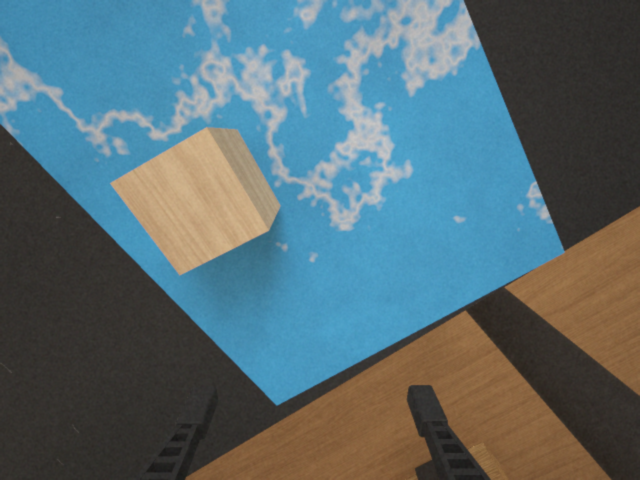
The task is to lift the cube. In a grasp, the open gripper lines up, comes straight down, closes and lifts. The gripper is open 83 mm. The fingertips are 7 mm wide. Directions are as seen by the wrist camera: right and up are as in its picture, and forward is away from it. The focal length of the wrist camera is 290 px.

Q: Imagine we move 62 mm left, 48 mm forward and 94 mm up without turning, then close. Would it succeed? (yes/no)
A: yes

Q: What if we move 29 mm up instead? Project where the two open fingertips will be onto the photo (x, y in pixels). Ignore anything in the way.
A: (217, 327) and (407, 326)

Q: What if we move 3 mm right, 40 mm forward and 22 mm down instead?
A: (247, 396) and (391, 395)

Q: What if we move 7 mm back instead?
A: (211, 403) and (412, 401)

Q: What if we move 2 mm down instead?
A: (218, 398) and (407, 396)

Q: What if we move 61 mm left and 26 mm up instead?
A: (78, 334) and (270, 333)

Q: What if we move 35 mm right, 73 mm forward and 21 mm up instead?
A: (305, 307) and (425, 307)

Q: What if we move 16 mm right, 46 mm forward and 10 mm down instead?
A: (272, 369) and (411, 368)

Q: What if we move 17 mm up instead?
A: (217, 356) and (406, 355)
